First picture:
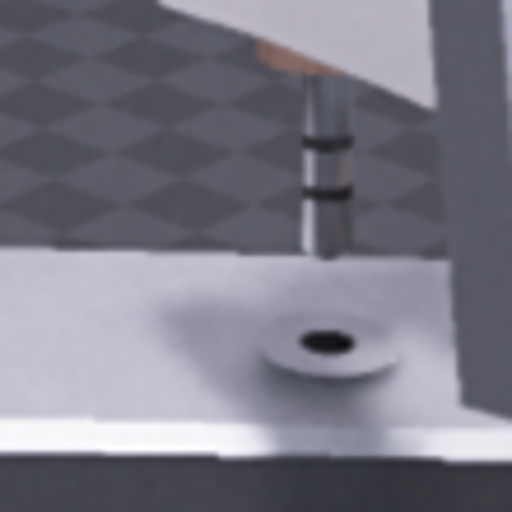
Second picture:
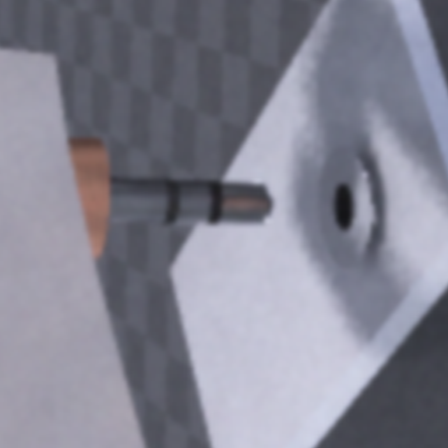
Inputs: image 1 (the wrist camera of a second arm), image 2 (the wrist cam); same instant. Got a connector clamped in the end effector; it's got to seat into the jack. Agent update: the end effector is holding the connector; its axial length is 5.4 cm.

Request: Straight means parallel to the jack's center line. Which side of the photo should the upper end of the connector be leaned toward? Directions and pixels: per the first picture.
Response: The right.

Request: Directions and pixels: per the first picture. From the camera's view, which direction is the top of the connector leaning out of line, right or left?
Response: Left

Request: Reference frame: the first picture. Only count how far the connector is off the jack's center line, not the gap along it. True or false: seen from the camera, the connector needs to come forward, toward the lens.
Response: True

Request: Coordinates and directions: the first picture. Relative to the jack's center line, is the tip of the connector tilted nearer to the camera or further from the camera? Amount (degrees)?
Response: 6° nearer

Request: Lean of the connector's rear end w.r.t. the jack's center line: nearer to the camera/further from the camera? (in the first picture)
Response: further
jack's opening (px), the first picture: [327, 343]
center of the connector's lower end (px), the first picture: [327, 254]
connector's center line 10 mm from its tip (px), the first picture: [327, 112]
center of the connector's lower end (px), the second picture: [268, 204]
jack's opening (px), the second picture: [344, 207]
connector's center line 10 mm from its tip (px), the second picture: [145, 200]
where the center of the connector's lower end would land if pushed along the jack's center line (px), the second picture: [340, 201]
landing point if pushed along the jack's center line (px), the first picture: [322, 338]

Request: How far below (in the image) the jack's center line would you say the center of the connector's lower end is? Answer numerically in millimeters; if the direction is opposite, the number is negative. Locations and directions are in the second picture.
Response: -0.4
